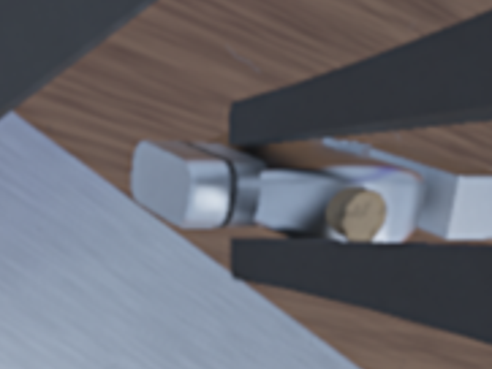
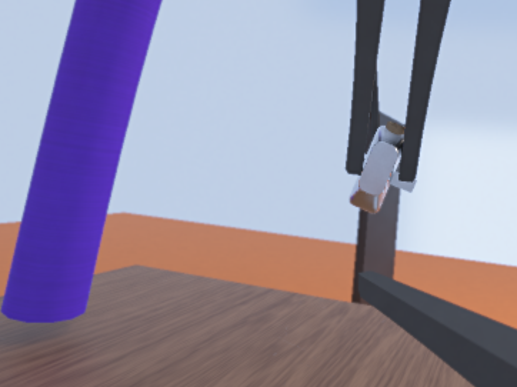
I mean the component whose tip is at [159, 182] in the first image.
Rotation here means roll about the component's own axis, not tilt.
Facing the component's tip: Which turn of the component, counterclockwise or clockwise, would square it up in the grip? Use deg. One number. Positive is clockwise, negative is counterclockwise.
-15
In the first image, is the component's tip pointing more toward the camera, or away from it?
Toward
